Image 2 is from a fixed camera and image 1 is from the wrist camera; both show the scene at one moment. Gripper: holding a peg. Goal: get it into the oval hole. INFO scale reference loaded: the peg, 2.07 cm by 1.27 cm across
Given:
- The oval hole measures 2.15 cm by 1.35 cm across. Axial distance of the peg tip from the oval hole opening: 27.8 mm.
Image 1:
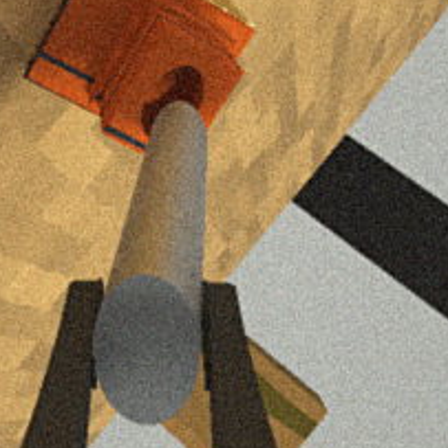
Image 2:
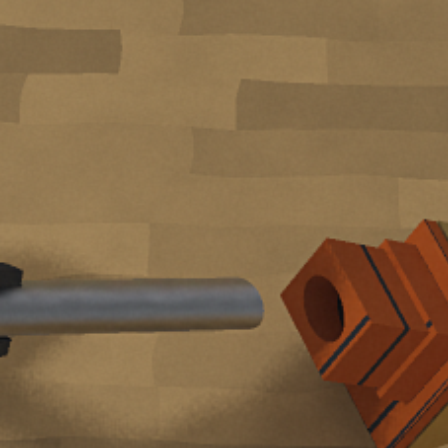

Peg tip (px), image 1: [178, 147]
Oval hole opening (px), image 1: [172, 103]
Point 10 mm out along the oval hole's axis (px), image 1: [177, 117]
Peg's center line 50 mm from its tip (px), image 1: [163, 243]
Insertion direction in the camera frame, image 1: [-0.10, -0.43, 0.90]
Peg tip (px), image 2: [243, 303]
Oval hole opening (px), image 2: [323, 308]
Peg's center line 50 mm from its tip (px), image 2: [70, 306]
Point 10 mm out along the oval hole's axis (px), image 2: [296, 304]
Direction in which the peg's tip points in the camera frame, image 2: [0.78, -0.05, 0.62]
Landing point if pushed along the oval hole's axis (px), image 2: [321, 316]
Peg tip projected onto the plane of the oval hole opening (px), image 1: [164, 104]

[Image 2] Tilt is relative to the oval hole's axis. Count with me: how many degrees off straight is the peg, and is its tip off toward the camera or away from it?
7 degrees, toward the camera.

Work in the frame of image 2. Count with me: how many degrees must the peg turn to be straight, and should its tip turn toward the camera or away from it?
7 degrees, away from the camera.

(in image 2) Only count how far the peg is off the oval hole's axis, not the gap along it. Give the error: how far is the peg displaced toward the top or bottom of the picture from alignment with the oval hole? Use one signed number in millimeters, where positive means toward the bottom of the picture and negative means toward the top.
+2.1 mm

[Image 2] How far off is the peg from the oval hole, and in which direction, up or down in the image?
2.1 mm down

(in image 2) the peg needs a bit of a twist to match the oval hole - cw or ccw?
cw

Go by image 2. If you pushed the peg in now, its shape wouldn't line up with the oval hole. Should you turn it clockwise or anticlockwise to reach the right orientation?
Turn it clockwise.

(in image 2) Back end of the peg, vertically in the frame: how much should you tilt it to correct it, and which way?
9°, up

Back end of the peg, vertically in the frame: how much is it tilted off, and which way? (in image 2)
9°, down
